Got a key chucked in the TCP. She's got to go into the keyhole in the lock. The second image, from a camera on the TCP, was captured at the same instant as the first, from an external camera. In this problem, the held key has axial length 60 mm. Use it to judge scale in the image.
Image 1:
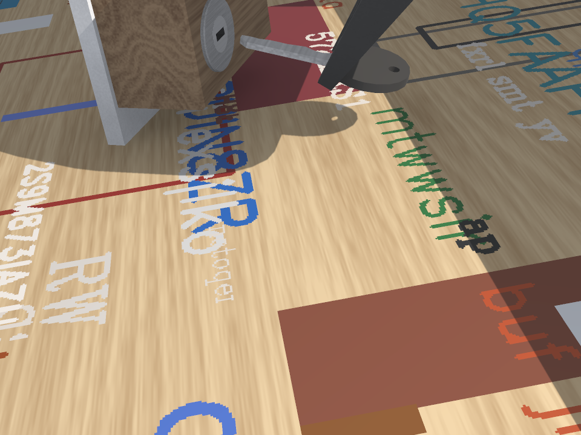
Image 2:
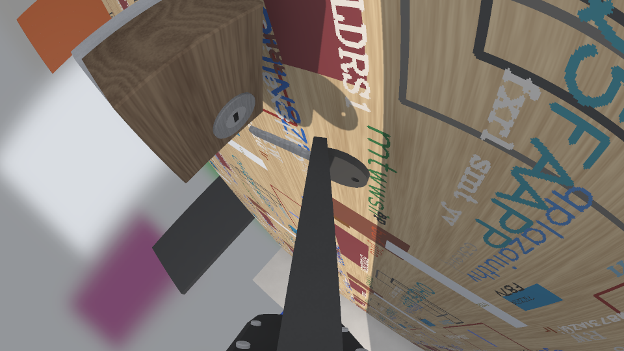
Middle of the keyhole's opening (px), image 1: (220, 34)
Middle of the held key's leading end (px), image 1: (240, 39)
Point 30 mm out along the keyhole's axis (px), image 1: (300, 34)
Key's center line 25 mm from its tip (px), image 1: (310, 54)
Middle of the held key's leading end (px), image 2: (250, 128)
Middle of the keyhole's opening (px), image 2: (236, 117)
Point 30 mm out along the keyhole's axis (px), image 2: (281, 157)
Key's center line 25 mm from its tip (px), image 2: (297, 149)
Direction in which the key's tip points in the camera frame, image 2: [-0.90, -0.42, 0.07]
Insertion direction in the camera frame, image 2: [-0.76, -0.65, 0.09]
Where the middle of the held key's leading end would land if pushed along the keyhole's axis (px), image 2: (238, 117)
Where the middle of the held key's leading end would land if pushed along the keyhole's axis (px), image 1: (218, 39)

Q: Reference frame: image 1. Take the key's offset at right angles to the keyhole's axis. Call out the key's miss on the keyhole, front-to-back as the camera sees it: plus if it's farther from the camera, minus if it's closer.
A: -1 mm

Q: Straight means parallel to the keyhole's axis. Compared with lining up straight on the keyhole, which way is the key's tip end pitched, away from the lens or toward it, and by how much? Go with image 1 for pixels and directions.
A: Toward the lens, 10°

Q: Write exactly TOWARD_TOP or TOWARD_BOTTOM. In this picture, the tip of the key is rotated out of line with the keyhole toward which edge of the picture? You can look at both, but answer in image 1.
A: TOWARD_TOP

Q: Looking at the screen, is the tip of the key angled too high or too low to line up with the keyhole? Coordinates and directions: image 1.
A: Too high

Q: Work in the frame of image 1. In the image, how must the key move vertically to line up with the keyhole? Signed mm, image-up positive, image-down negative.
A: +2 mm

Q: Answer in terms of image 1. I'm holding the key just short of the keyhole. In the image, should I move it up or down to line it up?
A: up

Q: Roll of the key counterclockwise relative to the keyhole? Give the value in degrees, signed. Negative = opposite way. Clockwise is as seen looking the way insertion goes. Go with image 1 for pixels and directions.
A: 2
